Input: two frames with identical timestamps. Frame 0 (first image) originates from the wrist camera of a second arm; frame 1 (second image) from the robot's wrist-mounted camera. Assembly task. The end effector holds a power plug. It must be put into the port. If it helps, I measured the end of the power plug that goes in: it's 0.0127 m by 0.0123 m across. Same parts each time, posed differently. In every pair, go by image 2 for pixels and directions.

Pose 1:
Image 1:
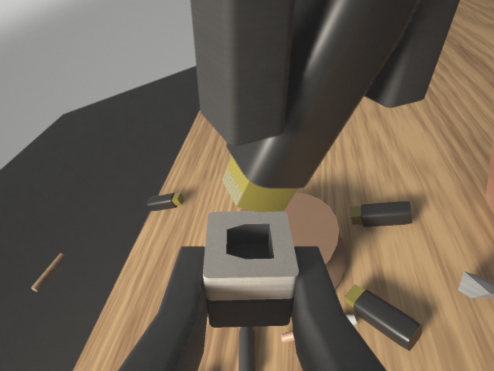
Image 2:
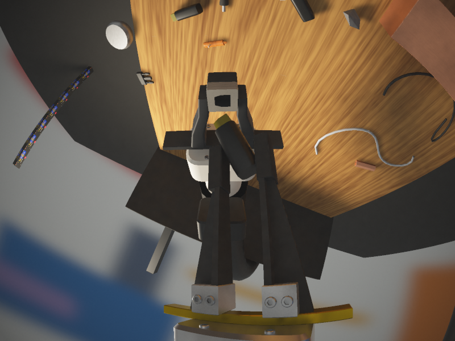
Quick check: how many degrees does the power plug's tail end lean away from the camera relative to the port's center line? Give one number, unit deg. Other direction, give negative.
-1
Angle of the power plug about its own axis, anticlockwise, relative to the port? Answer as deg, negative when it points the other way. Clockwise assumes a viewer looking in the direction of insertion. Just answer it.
24

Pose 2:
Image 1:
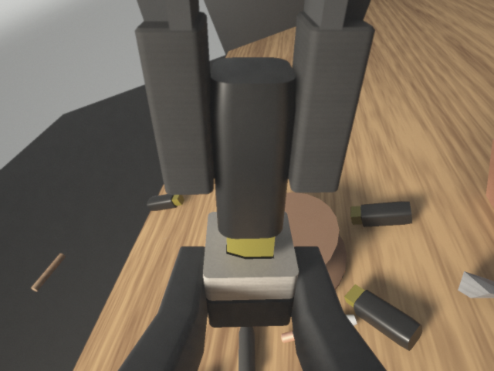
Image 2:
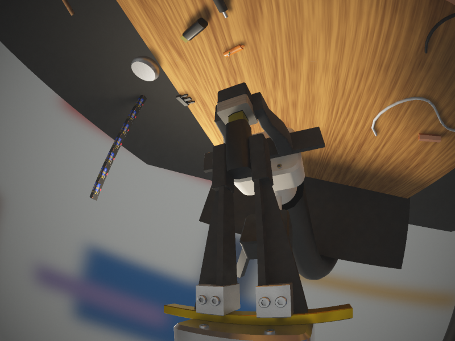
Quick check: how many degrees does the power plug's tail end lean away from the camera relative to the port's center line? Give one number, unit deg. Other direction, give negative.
0
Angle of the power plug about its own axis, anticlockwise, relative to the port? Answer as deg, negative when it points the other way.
0
